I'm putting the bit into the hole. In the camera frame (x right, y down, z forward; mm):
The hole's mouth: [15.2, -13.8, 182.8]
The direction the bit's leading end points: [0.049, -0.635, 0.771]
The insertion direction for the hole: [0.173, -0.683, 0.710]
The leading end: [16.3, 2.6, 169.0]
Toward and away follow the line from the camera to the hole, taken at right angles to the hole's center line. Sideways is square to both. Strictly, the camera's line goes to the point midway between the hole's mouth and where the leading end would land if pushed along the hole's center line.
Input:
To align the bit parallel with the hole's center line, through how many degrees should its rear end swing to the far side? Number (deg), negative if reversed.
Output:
5
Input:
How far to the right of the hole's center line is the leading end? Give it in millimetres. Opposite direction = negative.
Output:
4.9
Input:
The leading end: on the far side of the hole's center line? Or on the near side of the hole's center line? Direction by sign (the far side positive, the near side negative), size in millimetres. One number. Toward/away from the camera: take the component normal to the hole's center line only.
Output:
2.0
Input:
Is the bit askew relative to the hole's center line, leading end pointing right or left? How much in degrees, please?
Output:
left, 7°
